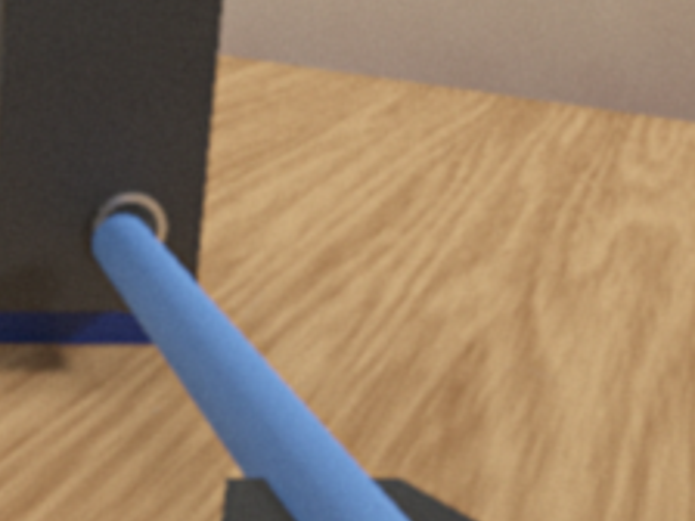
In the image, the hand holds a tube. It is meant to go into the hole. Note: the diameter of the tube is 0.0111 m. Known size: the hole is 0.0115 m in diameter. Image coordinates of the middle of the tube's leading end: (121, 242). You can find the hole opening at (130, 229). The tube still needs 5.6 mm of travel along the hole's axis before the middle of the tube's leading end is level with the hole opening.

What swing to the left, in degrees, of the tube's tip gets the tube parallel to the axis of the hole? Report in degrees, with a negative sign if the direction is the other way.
-1
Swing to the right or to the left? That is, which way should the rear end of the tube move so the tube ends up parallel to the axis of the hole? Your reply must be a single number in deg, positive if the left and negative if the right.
1
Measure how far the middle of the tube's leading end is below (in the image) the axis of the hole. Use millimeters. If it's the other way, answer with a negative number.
1
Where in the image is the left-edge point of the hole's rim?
(102, 229)
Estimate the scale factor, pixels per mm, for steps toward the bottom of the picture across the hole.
4.8
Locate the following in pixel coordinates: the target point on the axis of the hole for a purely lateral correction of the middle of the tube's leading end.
(138, 239)
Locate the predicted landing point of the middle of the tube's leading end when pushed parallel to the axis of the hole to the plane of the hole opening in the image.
(114, 232)
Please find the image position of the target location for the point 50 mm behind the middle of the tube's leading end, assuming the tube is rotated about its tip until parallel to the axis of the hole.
(207, 370)
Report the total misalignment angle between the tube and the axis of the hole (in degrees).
2°
